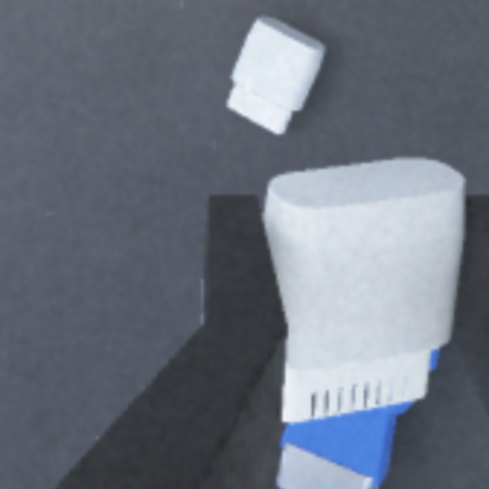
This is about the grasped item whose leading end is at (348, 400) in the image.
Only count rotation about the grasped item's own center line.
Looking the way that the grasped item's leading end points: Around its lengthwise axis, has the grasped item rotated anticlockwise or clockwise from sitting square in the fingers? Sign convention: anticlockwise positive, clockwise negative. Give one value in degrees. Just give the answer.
16.9
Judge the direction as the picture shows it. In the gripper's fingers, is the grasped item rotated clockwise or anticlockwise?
Anticlockwise
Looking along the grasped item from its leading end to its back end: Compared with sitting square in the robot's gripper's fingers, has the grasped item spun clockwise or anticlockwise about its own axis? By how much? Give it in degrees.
16.9° clockwise
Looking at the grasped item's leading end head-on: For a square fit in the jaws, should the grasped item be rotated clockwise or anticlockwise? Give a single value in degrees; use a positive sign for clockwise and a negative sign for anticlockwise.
-16.9
